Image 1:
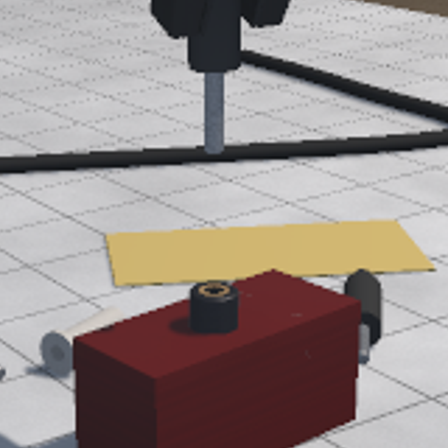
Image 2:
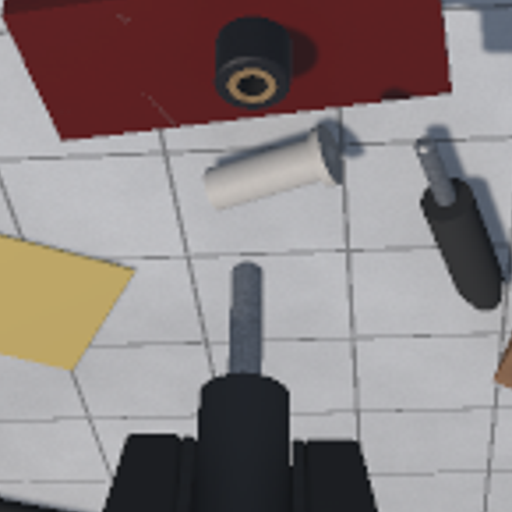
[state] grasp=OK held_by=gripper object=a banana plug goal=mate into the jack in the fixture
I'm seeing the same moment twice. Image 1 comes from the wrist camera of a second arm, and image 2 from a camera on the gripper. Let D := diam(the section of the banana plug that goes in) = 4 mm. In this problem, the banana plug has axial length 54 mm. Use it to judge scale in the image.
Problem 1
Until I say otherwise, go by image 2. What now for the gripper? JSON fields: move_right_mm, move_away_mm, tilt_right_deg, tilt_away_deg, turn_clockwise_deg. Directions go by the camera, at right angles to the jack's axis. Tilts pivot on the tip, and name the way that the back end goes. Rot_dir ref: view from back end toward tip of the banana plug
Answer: {"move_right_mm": 0.0, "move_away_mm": -0.1, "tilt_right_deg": 0, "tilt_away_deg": 0, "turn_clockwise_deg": 0}
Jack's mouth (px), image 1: (213, 290)
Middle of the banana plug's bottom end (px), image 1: (214, 152)
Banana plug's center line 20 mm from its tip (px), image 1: (214, 57)
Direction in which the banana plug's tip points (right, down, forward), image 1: [0.04, 0.92, 0.38]
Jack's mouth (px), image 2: (252, 85)
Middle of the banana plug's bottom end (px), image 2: (247, 268)
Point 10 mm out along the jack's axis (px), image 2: (250, 140)
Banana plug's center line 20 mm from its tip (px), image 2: (243, 411)
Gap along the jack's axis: 31.0 mm
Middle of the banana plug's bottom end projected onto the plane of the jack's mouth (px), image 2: (252, 86)
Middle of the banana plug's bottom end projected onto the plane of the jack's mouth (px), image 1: (213, 290)
